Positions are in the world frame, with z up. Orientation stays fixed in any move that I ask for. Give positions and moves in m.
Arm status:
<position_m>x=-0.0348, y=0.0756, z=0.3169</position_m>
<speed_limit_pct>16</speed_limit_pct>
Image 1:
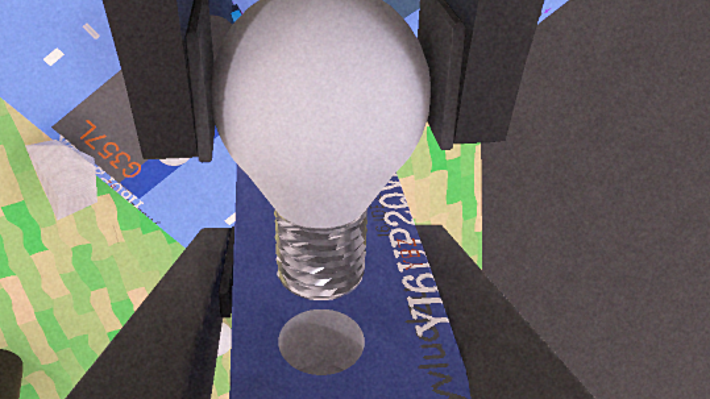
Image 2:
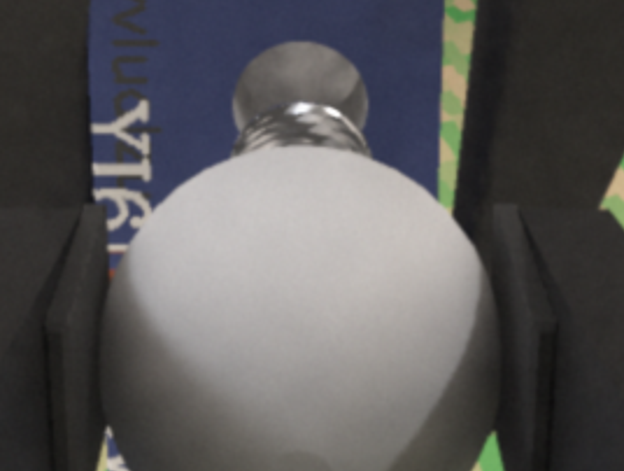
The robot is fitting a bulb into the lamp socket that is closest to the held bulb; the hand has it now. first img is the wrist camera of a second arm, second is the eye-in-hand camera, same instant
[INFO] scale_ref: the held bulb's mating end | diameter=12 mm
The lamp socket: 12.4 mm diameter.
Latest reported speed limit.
16%
